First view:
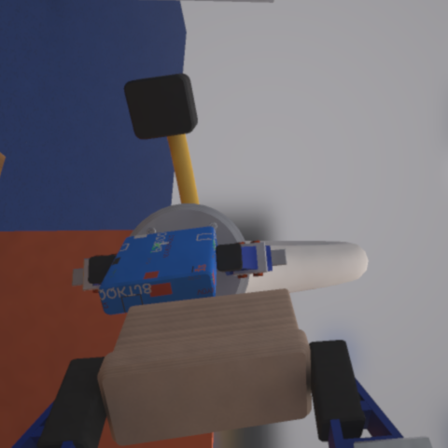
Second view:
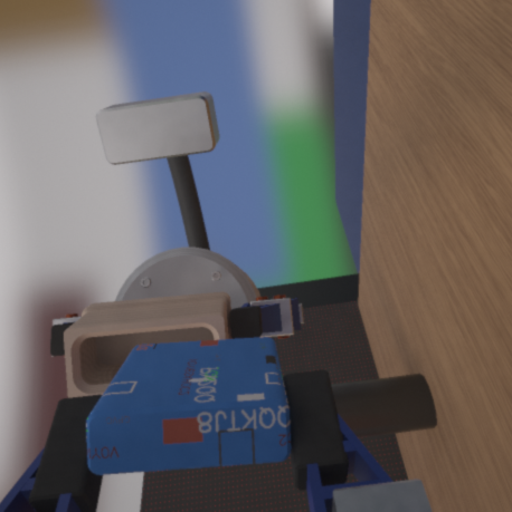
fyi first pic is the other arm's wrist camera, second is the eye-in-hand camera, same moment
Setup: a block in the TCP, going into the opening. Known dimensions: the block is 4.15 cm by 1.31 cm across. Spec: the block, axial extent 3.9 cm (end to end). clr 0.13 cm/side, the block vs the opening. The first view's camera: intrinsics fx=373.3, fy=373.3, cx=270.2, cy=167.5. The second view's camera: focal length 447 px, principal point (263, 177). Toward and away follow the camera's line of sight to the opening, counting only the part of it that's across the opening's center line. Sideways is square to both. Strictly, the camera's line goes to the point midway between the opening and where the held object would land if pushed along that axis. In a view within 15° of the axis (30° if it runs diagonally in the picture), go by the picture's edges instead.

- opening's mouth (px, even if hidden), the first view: (213, 327)
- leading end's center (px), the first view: (157, 294)
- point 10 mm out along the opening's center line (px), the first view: (214, 307)
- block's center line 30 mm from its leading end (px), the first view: (169, 253)
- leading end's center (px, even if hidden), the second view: (205, 362)
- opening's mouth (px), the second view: (146, 358)
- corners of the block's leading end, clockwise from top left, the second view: (135, 346), (272, 338), (274, 377), (136, 386)
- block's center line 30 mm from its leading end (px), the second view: (194, 415)
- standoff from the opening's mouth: 17.0 mm
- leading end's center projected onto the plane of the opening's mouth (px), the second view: (209, 341)
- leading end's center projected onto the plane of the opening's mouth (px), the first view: (148, 326)

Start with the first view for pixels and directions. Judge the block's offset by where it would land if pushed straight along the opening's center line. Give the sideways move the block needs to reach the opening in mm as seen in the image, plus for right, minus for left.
+20.9 mm

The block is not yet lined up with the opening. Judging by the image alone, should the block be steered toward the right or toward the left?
Toward the right

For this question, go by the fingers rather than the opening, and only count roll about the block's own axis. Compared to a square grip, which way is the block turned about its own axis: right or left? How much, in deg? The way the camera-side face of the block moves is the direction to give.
left, 3 degrees

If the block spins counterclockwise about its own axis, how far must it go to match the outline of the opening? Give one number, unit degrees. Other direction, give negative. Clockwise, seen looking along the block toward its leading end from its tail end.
2

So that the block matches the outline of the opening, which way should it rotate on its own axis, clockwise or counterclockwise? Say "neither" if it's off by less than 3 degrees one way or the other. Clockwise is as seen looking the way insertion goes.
neither
